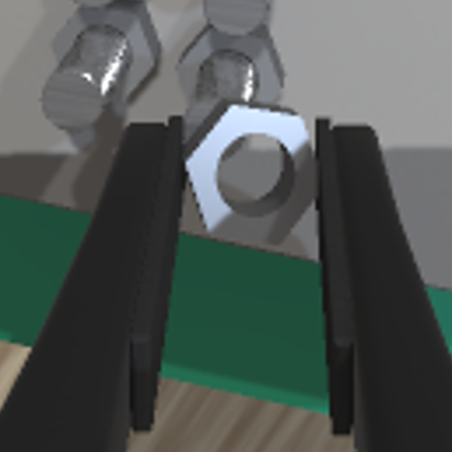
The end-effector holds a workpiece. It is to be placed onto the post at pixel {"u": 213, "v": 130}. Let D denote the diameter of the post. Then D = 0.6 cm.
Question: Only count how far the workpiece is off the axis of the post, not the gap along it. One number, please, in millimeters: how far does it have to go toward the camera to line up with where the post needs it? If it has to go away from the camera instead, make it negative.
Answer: -3 mm

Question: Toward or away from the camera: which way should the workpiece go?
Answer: Away from the camera

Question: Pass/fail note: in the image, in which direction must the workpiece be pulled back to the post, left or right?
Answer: Left

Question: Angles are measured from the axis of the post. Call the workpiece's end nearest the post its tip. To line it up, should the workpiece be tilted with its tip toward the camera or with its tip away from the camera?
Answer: Tilt it 16° with its tip toward the camera.

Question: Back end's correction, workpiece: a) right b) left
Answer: b

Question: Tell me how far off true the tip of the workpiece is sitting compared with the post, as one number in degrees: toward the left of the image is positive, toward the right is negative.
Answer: 11°

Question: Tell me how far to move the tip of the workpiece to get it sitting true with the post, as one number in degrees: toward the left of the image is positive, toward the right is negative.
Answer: -11°
